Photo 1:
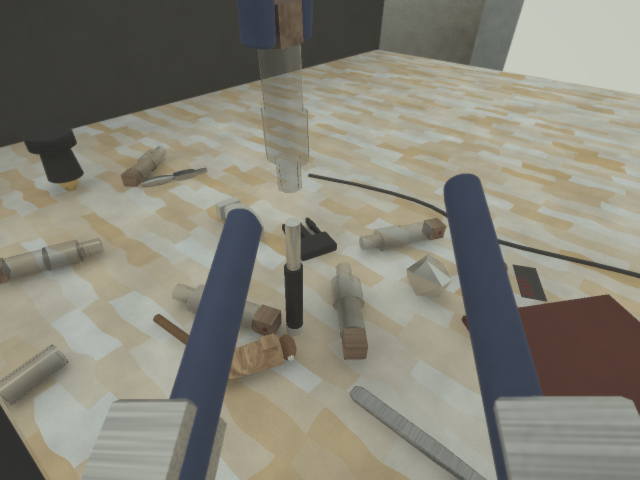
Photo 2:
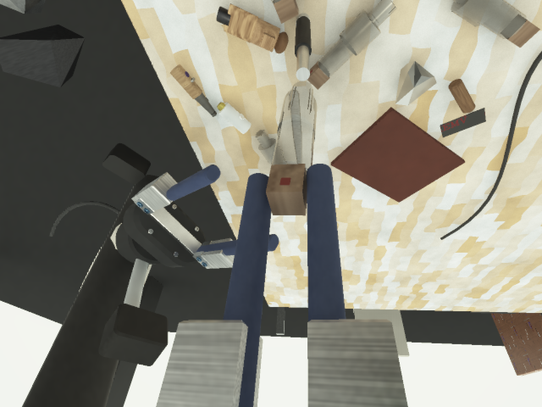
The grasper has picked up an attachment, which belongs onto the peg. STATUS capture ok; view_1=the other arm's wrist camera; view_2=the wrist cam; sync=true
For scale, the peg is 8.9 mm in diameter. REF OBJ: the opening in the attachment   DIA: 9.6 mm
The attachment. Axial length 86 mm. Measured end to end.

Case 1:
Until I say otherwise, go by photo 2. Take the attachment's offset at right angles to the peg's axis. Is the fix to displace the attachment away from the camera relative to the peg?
Yes

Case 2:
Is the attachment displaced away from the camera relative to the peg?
No

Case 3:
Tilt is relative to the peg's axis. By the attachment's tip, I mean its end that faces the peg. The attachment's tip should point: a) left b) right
a
